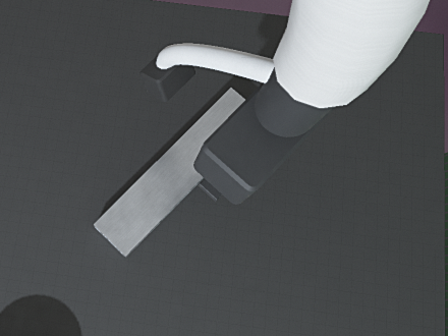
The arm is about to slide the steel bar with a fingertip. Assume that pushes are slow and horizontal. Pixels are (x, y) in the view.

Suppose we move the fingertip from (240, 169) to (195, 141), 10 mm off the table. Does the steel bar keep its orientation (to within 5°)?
No
